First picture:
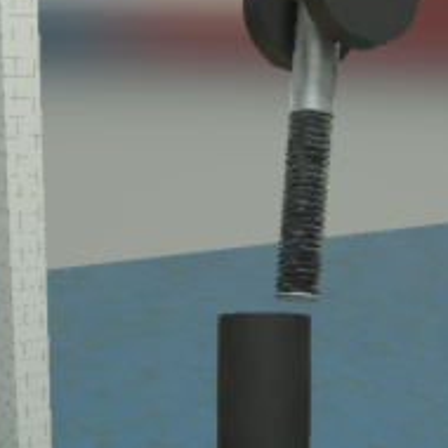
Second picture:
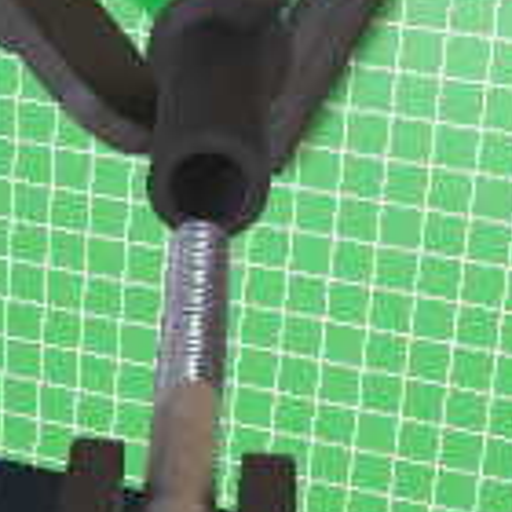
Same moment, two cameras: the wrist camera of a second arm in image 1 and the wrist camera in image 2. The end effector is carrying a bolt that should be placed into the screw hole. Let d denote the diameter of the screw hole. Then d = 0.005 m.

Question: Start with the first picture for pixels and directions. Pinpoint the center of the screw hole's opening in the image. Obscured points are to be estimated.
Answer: (264, 316)
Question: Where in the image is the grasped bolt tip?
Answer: (296, 299)
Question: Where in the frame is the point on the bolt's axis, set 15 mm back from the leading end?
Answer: (310, 128)
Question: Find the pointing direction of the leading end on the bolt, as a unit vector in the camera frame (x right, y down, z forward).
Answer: [-0.08, 0.99, -0.12]
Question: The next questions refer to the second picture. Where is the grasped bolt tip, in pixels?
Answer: (201, 244)
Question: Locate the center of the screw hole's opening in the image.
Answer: (208, 187)
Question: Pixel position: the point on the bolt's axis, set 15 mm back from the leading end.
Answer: (188, 391)
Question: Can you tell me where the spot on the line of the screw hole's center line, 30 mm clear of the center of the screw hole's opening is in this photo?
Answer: (184, 463)
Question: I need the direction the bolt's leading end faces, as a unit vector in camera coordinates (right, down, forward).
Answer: [0.04, -0.54, 0.84]
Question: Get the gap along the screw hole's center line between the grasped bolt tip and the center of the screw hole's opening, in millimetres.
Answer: 2
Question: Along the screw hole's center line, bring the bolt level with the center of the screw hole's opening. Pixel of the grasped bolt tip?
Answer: (202, 232)
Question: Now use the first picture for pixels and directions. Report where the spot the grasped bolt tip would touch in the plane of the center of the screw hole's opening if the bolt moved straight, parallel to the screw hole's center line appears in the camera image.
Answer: (296, 318)
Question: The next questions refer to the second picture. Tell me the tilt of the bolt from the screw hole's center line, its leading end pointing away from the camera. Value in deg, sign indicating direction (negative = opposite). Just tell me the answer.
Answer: -5
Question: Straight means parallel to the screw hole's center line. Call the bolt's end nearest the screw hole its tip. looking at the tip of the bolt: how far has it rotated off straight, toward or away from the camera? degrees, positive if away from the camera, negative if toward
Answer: -5°
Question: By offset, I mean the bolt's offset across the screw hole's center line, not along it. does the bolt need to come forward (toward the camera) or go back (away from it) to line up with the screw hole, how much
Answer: forward, 3 mm
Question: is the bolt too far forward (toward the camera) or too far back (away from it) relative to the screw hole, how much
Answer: too far back, 3 mm
